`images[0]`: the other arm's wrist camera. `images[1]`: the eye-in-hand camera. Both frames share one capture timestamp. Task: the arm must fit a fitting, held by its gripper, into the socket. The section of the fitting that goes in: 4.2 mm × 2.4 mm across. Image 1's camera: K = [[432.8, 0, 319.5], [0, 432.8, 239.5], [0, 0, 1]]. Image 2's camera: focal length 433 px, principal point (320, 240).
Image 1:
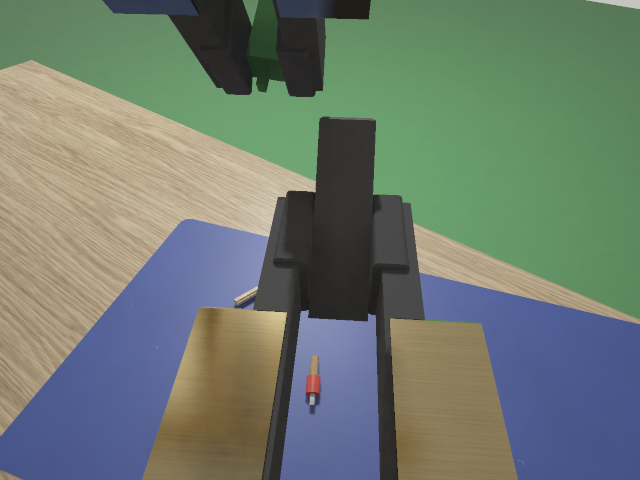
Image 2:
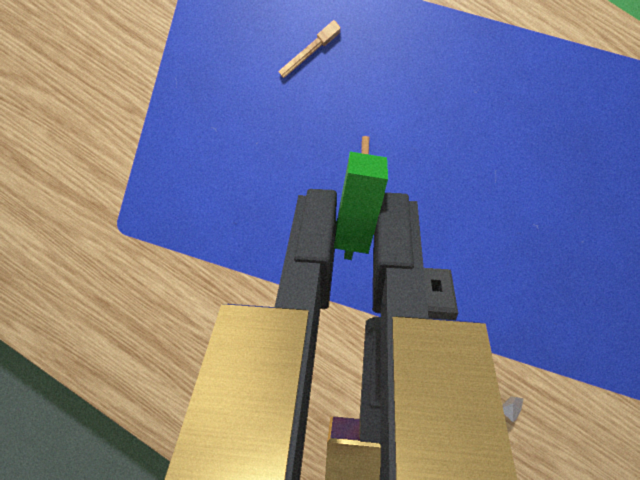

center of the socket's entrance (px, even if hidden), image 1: (354, 129)
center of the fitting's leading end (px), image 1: (261, 88)
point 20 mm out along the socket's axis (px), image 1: (357, 62)
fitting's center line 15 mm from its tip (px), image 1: (271, 42)
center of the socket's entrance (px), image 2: (436, 285)
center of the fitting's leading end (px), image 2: (348, 255)
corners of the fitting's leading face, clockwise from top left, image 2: (344, 250), (352, 251), (351, 260), (343, 259)
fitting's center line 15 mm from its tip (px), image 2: (357, 213)
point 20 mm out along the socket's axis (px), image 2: (449, 236)
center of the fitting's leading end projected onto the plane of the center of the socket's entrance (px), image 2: (346, 280)
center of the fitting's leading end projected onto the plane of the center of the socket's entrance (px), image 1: (258, 125)

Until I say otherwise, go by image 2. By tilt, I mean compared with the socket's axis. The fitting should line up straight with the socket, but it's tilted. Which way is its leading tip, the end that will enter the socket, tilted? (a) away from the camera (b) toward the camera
b

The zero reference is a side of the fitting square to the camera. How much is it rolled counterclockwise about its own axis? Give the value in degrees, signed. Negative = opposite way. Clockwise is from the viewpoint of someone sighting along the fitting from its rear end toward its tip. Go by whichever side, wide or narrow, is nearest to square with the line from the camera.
+6

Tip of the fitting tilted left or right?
Left

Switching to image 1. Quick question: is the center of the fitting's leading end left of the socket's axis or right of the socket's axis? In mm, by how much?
27.2 mm left

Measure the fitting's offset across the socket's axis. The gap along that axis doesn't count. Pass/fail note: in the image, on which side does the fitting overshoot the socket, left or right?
Left
